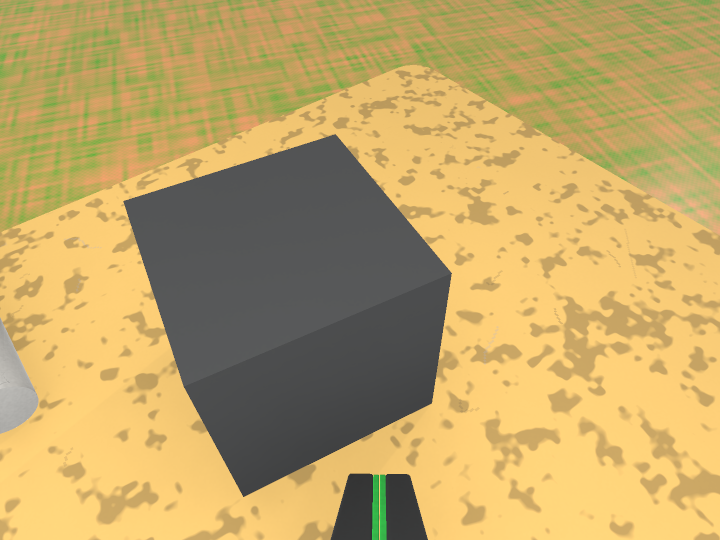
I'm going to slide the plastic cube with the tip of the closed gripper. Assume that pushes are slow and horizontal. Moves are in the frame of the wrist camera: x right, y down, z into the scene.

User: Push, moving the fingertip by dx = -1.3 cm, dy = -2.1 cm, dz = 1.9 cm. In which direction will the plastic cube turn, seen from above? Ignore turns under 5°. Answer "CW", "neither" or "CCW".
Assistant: neither
